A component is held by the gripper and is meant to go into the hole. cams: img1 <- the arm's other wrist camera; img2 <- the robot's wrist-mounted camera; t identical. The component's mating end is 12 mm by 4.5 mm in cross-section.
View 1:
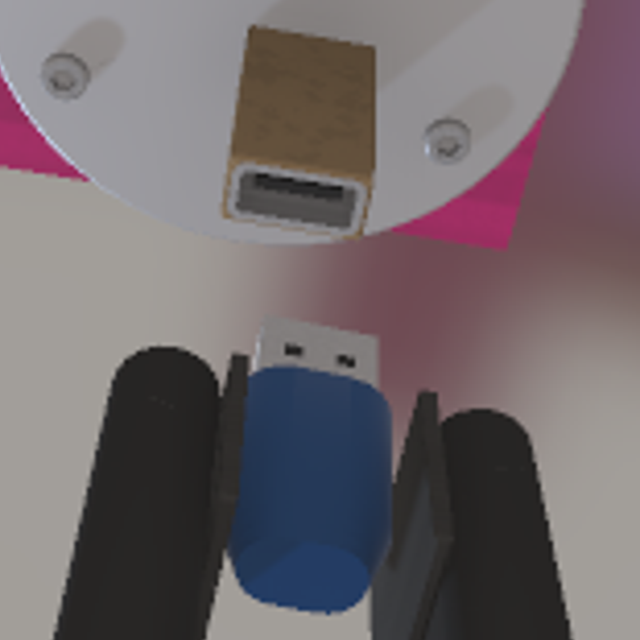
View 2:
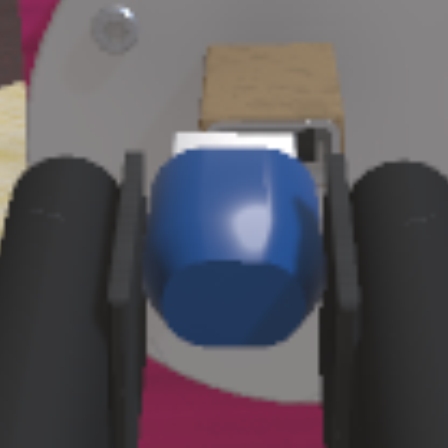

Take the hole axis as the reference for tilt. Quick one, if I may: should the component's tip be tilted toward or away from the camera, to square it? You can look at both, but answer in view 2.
Away
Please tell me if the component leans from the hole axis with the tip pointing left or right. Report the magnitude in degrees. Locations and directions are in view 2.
left, 1°
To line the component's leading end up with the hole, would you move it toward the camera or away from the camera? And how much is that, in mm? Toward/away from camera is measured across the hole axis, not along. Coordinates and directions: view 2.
away, 5.5 mm
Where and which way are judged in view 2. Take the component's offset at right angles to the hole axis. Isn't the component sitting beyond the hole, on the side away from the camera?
No
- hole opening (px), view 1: (296, 199)
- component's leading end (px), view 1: (317, 342)
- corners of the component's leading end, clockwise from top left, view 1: (264, 312), (379, 336), (369, 371), (255, 348)
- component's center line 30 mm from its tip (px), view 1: (305, 530)
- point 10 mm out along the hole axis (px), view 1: (292, 250)
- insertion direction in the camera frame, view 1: [0.05, -0.59, 0.81]
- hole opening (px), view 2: (272, 152)
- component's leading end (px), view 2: (233, 153)
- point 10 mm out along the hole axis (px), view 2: (273, 181)
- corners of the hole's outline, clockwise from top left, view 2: (213, 130), (330, 128), (331, 173), (214, 176)
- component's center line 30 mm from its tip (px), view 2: (233, 274)
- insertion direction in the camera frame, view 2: [0.02, -0.30, 0.96]
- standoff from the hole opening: 17.6 mm
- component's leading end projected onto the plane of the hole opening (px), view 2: (235, 104)
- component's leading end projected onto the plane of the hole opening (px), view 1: (322, 248)
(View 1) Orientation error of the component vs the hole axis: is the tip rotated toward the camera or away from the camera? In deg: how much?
away, 2°
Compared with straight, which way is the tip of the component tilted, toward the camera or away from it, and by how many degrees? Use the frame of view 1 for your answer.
Away from the camera, 2°
